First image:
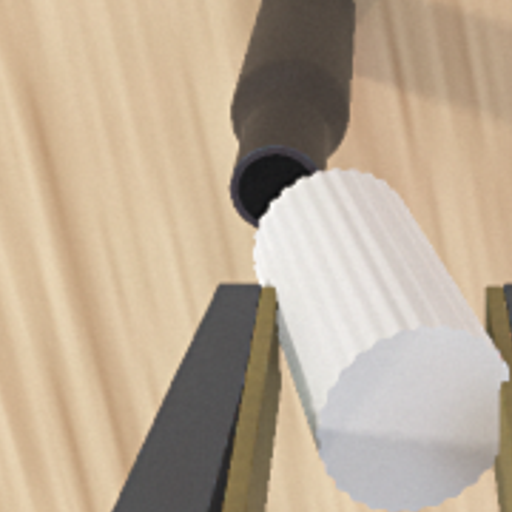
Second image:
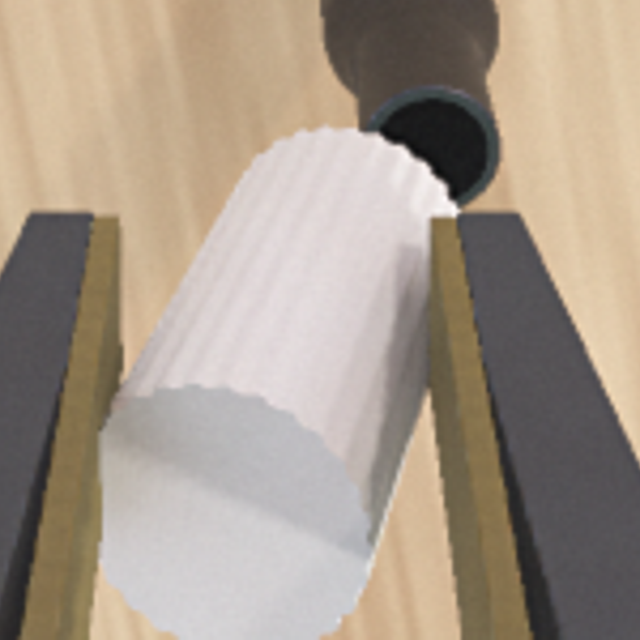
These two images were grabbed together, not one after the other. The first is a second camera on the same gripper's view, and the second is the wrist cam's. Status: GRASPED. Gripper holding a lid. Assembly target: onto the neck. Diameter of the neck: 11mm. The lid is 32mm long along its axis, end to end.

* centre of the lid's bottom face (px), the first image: x=333, y=244
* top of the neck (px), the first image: x=276, y=190
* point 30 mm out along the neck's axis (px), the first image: x=251, y=333
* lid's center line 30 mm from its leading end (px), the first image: x=413, y=409
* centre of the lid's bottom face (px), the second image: x=346, y=238
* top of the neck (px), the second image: x=431, y=152
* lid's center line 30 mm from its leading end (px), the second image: x=229, y=505
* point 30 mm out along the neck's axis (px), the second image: x=469, y=378
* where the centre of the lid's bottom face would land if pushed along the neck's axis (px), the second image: x=340, y=152
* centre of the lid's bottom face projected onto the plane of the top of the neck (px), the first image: x=337, y=190

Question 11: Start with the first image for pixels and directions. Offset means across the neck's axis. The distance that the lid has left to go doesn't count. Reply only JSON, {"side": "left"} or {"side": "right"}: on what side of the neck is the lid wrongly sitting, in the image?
{"side": "right"}

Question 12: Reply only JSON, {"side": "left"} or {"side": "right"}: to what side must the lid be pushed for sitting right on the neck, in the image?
{"side": "left"}

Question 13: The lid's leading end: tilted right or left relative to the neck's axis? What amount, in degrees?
left, 14.8 degrees

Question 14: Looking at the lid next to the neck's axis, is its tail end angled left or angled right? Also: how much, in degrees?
right, 14.8 degrees

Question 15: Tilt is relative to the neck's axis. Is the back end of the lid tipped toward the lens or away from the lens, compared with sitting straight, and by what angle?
Toward the lens, 2.3°

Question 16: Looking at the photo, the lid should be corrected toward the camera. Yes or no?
No

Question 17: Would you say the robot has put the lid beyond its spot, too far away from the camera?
No

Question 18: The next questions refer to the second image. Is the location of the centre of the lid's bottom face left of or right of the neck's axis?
left

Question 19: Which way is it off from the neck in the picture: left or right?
Left
